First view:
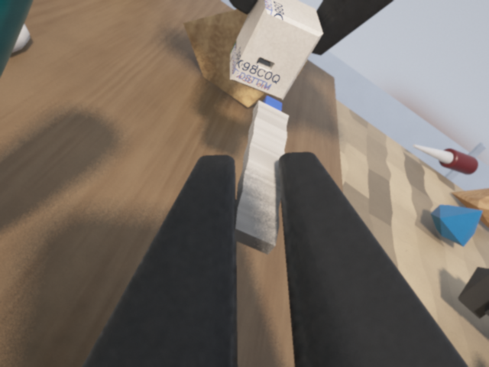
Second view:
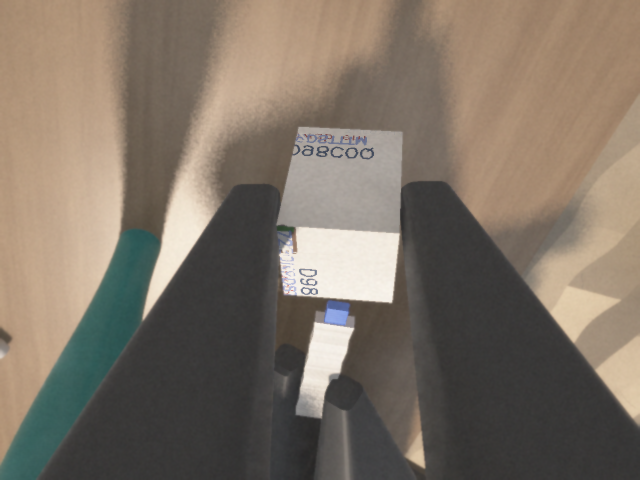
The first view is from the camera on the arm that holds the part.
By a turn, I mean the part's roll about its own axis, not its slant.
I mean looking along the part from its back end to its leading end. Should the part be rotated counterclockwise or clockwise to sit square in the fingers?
counterclockwise
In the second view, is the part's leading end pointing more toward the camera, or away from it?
toward
